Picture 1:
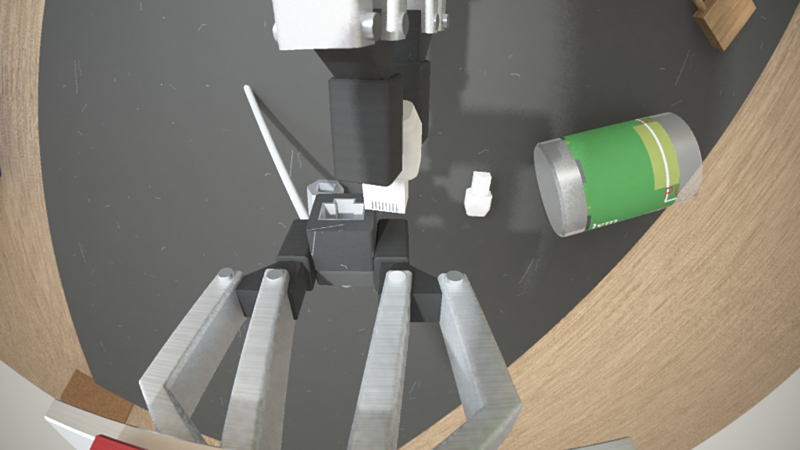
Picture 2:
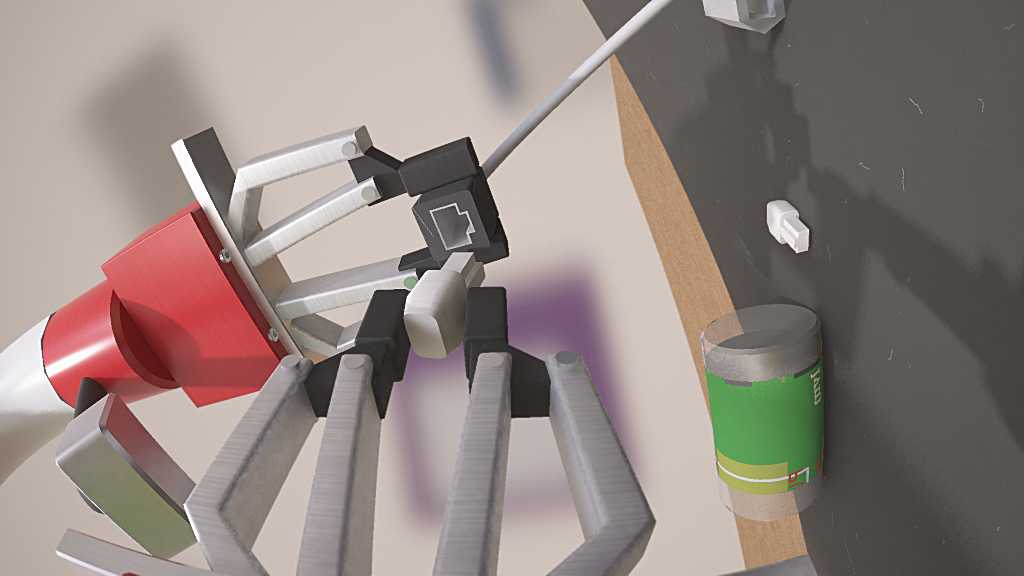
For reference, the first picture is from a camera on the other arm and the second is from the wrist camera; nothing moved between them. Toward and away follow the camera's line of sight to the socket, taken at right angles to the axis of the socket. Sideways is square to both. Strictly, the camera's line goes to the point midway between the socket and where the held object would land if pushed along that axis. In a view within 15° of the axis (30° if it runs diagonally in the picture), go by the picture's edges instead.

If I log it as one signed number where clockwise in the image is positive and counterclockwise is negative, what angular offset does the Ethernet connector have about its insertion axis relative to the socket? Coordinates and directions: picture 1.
10°

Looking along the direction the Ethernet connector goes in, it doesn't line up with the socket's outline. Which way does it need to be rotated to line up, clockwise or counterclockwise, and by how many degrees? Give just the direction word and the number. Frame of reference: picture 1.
counterclockwise 10

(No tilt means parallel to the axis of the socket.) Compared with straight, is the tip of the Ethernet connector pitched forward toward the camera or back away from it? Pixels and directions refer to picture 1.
The tip is pitched back away from the camera.

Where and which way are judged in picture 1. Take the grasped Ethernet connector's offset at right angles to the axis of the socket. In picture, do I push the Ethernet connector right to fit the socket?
No

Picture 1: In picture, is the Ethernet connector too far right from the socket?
Yes

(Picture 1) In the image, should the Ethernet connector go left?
Yes
